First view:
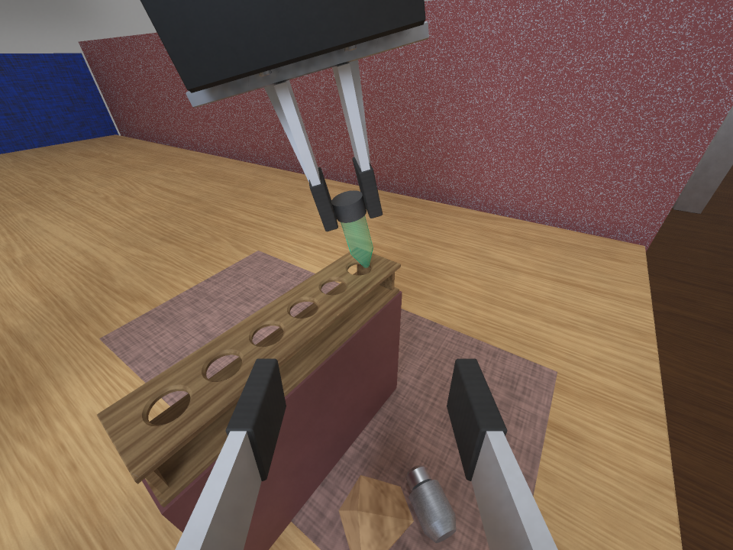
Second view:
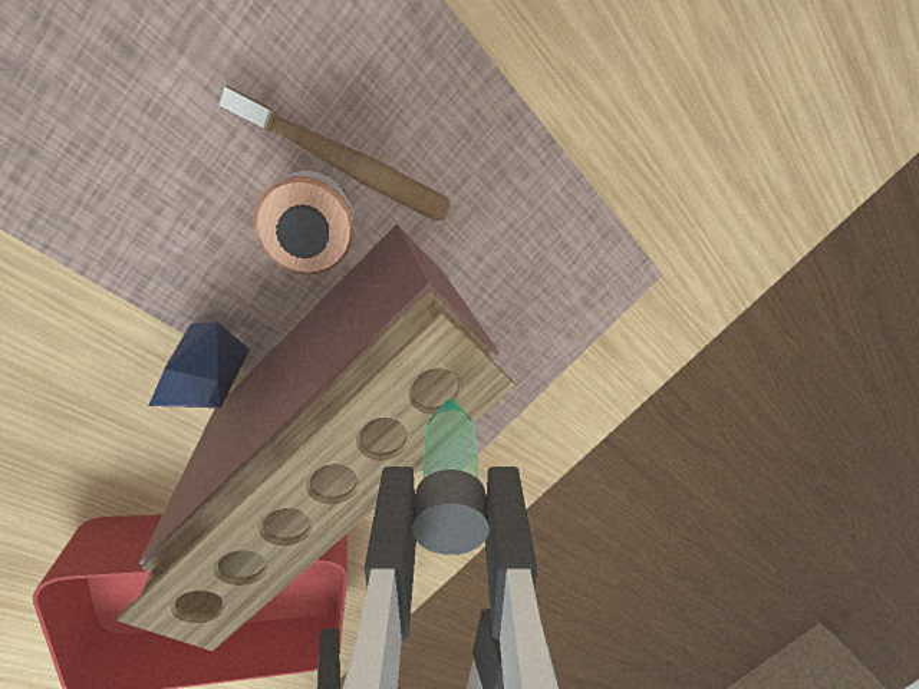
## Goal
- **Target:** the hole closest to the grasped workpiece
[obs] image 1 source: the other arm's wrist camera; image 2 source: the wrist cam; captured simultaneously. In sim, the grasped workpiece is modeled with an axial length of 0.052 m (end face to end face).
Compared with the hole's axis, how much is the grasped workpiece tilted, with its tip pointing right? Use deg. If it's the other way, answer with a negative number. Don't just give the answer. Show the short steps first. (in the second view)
Tip at (450, 403)
50 mm back along its center line: (450, 522)
If it were straight, that would be at (492, 512)
The difference has a component of 42.9 px left
At about 4.03 px/mm, that's 42.9 / 4.03 = 10.6 mm
Its back end leans asin(10.6 / 50) = 12° that way, so its tip points right
Final answer: 12
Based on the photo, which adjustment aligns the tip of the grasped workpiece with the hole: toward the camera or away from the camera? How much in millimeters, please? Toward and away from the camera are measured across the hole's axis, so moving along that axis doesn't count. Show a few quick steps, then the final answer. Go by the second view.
The second view: tip at (450, 403), hole at (436, 391)
The first view: tip at (366, 266), hole at (359, 267)
Let g be the gap along the axis, d the offset away from the second view's camera, and s the offset to the right in the second view
s ≈ 3.2 mm
In the second view it looks 5.7 mm out along the axis: 0.55 g + 0.84 d - 0.02 s = 5.7
In the first view it looks 0.6 mm out along the axis: 0.83 g - 0.51 d + 0.22 s = 0.6
Solving: g = 2.9 mm, d = 5.0 mm
Final answer: 5.0 mm toward
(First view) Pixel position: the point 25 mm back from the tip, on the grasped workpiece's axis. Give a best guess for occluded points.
(357, 236)
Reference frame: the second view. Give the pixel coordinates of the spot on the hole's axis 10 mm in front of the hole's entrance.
(441, 406)
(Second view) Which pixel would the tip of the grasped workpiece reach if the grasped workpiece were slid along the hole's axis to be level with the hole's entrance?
(448, 398)
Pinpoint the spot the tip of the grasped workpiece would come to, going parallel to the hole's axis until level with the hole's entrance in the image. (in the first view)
(366, 269)
